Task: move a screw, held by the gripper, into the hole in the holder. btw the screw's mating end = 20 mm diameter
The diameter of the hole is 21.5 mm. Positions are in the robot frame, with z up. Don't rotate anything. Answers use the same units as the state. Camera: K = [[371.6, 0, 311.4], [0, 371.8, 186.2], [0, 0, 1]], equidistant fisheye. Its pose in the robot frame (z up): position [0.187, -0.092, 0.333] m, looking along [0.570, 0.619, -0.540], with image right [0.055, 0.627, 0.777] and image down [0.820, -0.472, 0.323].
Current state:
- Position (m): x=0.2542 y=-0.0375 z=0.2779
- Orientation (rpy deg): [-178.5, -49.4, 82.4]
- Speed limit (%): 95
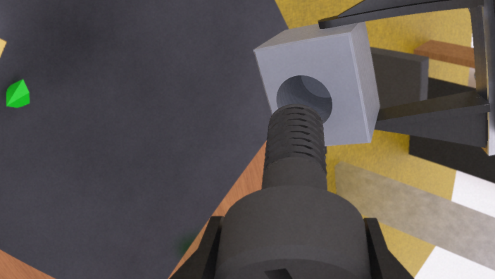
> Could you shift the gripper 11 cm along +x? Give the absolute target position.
x=0.3642 y=-0.0375 z=0.2779
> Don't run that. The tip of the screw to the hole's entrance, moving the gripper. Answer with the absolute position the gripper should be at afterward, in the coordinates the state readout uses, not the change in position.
x=0.2491 y=-0.0291 z=0.2750
